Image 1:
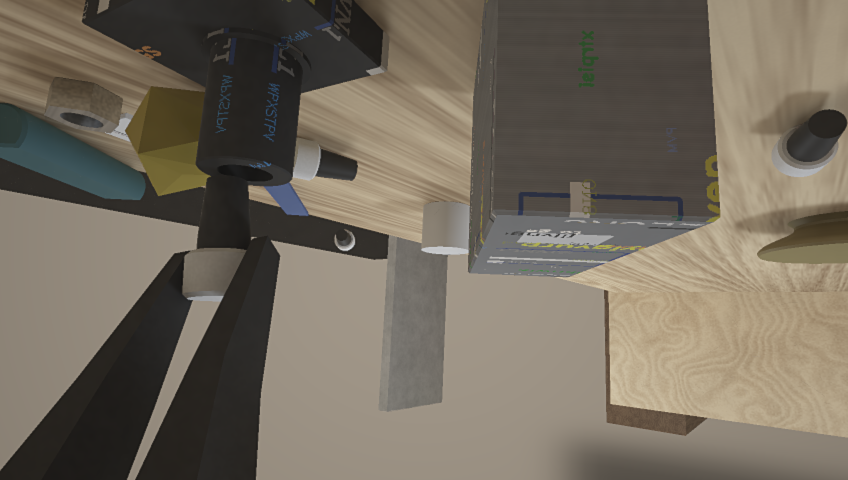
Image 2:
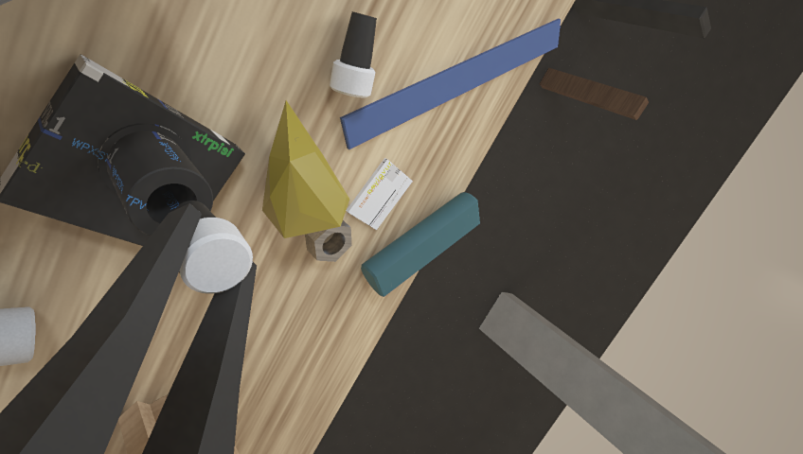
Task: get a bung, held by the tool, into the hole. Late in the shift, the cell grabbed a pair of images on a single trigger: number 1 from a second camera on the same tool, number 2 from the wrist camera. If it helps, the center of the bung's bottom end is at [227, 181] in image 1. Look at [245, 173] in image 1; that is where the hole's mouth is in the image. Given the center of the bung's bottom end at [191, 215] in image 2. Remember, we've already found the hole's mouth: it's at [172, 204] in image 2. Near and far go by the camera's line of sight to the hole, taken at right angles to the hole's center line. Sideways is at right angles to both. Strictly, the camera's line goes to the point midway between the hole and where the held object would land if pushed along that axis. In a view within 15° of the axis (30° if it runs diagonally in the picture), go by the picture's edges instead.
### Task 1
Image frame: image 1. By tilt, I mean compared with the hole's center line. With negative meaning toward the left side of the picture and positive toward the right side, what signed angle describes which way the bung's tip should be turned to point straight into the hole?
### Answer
+4°

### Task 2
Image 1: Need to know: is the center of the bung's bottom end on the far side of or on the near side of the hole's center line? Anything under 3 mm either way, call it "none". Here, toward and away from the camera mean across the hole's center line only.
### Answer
far side

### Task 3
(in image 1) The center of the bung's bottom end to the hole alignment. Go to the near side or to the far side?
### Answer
near side
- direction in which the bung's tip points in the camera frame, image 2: [-0.56, -0.44, 0.70]

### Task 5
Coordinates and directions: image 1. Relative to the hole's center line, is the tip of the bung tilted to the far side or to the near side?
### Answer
far side
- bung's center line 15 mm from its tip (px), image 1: [224, 242]
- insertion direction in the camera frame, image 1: [0.05, -0.99, 0.17]
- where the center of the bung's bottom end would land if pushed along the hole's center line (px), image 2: [189, 213]
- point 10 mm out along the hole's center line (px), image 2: [183, 221]
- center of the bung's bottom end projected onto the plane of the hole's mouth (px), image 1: [228, 175]
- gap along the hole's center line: 2 mm
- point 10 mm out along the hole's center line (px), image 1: [240, 214]
